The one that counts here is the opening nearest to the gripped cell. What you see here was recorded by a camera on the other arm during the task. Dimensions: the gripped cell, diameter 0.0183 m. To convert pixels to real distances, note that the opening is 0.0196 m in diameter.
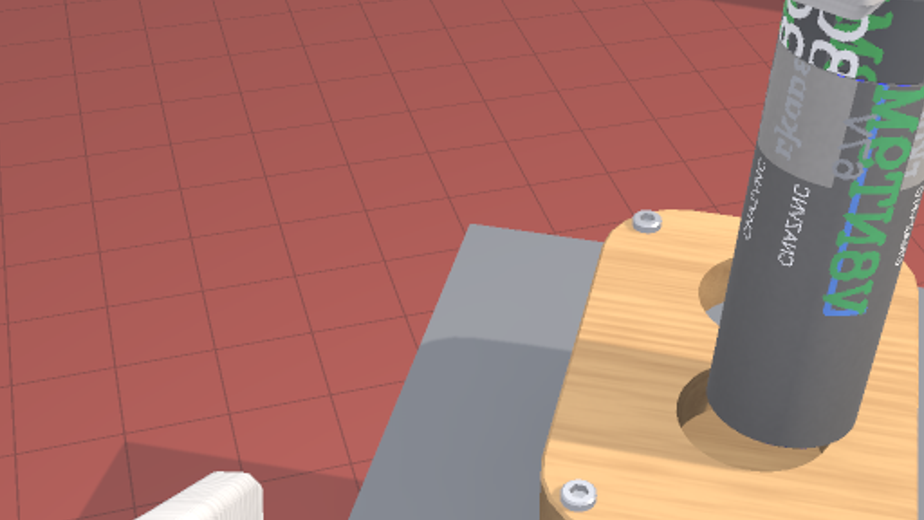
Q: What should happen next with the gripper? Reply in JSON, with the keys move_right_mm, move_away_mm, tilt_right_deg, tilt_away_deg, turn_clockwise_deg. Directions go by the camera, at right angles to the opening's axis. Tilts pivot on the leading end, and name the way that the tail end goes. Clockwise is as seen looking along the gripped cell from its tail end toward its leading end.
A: {"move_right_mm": -2.7, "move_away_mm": 0.5, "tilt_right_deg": -2, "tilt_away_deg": -7, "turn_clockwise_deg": 0}
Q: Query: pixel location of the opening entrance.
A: (755, 414)
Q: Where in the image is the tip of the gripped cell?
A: (780, 403)
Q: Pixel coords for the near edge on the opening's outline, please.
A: (744, 469)
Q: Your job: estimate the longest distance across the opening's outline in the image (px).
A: 159 px
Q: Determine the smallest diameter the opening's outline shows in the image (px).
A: 107 px
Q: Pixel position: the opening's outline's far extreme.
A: (766, 364)
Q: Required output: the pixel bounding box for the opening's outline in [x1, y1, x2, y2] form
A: [676, 362, 834, 471]
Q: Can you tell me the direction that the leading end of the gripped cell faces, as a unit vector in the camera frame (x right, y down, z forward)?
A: [-0.10, 0.78, 0.62]
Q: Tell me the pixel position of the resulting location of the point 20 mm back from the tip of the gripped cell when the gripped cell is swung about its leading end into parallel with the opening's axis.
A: (808, 271)
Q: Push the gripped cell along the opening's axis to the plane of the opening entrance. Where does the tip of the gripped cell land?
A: (777, 421)
